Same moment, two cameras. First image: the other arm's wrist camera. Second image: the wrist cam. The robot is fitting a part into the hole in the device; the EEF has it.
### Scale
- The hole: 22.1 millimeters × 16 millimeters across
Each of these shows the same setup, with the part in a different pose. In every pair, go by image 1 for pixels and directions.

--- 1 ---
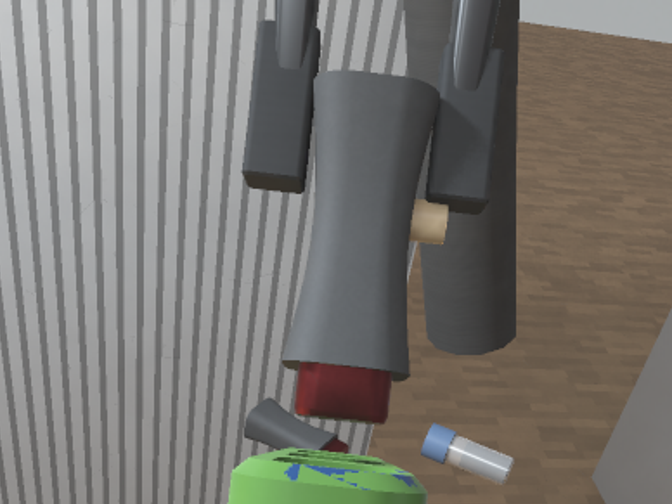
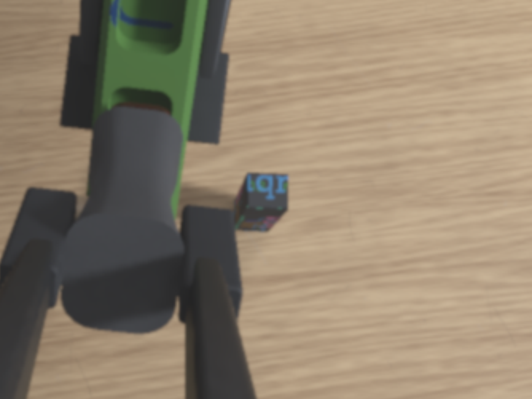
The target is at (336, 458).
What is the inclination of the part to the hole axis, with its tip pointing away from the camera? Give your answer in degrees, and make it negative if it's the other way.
0
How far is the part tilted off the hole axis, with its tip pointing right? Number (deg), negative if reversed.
0
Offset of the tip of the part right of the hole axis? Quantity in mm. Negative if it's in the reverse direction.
-0.1
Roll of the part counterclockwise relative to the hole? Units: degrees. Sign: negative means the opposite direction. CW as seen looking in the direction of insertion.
0
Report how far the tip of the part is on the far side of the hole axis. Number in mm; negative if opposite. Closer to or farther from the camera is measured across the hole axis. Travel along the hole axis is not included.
+0.3
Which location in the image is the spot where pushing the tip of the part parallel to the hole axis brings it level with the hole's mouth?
(335, 458)
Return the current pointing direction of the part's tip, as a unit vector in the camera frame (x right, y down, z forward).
[-0.11, 0.99, -0.03]

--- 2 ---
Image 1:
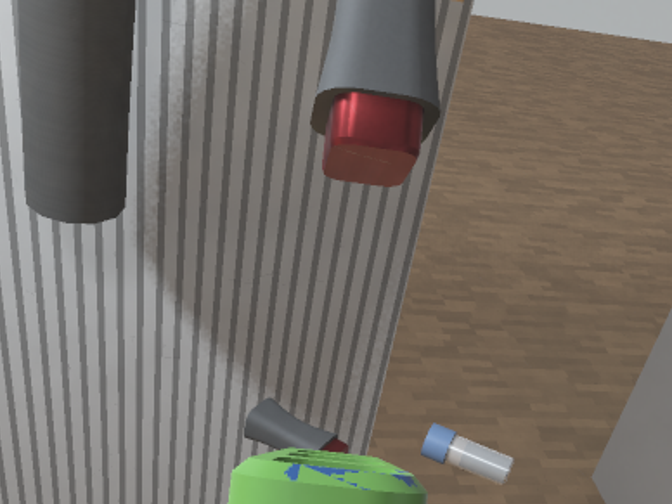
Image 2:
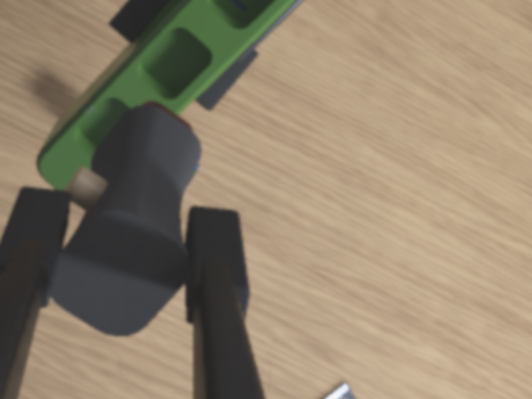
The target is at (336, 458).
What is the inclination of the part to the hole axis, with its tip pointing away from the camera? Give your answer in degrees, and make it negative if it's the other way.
0
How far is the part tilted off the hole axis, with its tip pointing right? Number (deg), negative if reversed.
+1
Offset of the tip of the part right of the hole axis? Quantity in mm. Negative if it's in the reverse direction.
-0.1
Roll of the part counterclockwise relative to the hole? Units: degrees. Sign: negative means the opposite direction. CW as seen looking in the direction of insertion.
+6
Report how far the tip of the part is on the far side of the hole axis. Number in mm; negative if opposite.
+2.3
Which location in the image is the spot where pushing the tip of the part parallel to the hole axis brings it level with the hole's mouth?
(335, 458)
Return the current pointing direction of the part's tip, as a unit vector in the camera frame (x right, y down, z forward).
[-0.10, 0.99, -0.02]

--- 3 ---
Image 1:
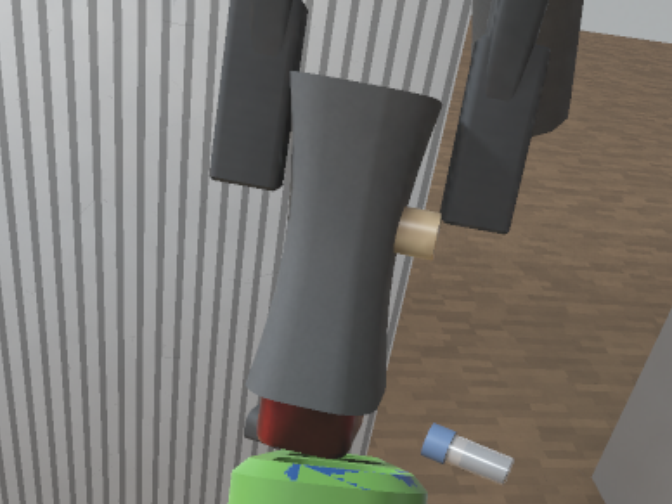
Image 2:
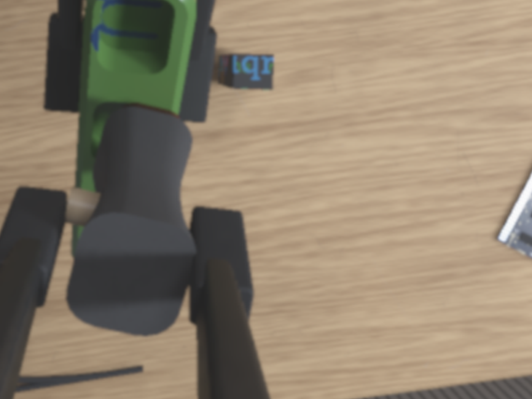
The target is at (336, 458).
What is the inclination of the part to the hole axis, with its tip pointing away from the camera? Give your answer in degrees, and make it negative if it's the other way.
+20
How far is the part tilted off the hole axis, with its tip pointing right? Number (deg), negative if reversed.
-3
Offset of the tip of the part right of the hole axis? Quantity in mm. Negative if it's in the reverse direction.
-4.8
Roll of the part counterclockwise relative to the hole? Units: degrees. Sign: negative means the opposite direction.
-7
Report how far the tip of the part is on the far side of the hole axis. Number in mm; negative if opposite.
-1.6
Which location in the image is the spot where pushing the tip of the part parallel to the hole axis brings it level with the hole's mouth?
(307, 455)
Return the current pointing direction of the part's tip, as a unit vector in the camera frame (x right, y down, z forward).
[-0.18, 0.93, 0.32]

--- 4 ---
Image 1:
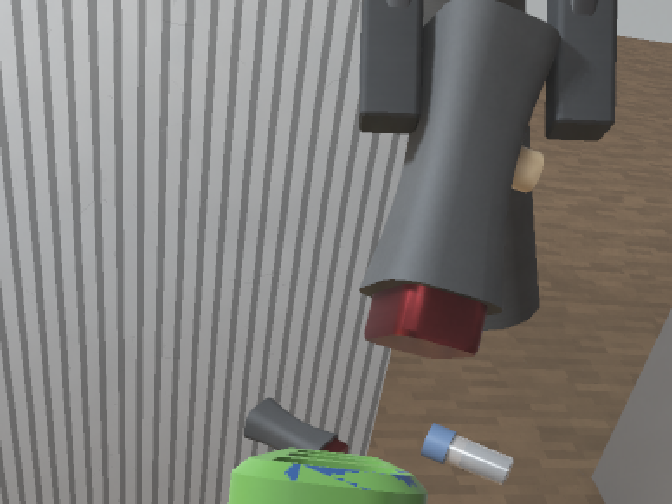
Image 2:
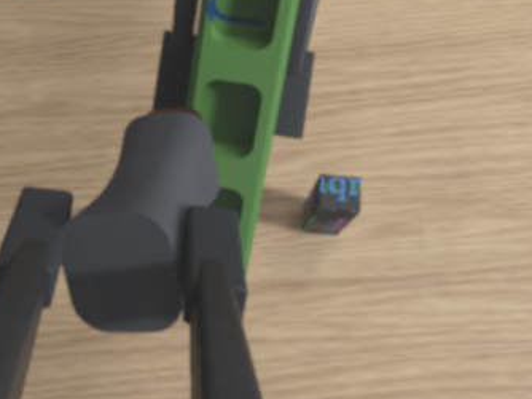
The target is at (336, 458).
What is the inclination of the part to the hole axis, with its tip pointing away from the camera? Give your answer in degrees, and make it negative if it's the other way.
0
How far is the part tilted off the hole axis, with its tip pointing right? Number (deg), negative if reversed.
-6
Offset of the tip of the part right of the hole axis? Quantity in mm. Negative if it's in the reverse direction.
+11.7
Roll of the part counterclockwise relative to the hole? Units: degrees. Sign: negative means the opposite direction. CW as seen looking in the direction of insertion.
+17
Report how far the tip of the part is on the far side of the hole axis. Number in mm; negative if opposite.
+0.9
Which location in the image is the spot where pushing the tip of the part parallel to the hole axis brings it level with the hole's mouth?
(404, 466)
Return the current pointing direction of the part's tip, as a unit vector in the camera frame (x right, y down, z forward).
[-0.22, 0.98, -0.03]

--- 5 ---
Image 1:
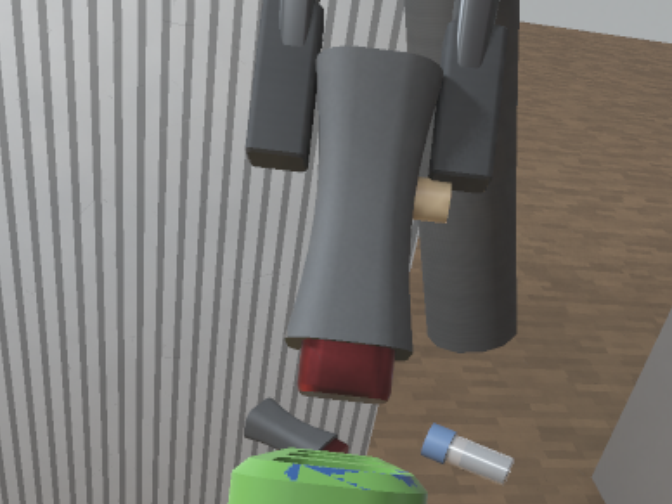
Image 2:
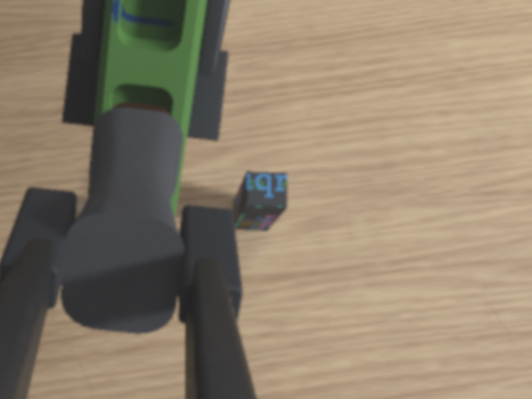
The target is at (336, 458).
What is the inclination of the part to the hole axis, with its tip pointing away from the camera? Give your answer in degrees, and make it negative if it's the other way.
0
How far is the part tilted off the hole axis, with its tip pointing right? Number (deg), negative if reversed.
0
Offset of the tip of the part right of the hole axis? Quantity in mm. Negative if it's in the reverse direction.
0.0
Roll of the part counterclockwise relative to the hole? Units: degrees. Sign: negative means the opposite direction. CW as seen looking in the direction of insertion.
0
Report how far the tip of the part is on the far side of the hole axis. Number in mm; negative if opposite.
0.0
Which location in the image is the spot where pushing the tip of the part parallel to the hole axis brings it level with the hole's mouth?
(336, 458)
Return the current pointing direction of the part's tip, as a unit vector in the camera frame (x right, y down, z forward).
[-0.11, 0.99, -0.03]
